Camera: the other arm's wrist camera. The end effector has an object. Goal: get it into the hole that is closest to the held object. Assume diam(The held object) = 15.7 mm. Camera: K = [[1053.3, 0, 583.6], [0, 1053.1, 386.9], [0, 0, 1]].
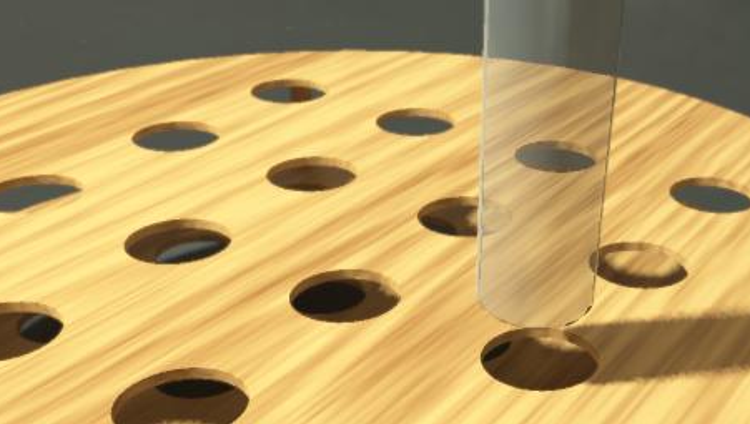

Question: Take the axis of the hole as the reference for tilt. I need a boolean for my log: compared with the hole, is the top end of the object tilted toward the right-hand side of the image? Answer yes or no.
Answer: yes
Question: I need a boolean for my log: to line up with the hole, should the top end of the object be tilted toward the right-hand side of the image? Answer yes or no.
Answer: no
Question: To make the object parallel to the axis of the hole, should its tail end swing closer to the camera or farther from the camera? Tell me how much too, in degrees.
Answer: 1 degree farther
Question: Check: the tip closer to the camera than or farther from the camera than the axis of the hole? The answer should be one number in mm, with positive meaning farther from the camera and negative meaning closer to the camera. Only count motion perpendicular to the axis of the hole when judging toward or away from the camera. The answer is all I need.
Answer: -0.7
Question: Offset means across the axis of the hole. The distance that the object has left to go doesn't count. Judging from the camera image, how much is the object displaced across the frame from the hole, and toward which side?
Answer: 1.0 mm toward the left
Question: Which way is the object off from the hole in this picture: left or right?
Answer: left
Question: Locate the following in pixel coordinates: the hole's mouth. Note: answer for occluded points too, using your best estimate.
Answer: (540, 357)
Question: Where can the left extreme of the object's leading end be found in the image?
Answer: (481, 298)
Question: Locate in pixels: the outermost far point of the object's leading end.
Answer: (535, 275)
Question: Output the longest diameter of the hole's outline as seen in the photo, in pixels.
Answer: 119
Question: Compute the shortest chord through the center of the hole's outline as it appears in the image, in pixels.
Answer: 63
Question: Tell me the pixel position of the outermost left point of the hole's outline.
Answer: (480, 355)
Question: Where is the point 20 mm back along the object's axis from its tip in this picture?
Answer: (544, 161)
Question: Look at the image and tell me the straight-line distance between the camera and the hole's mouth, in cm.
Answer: 14.7 cm
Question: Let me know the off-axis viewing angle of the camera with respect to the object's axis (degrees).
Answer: 59
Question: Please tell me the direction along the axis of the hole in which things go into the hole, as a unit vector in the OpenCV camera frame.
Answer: [-0.05, 0.83, 0.56]
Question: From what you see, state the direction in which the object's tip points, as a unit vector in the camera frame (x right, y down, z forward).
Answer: [-0.09, 0.82, 0.57]
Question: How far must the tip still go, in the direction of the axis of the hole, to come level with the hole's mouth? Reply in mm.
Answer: 9.3 mm
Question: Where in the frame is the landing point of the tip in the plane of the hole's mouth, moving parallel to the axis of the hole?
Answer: (532, 360)
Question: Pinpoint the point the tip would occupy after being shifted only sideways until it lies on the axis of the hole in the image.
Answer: (542, 299)
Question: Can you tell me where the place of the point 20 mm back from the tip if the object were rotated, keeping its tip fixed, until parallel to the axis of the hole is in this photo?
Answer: (539, 159)
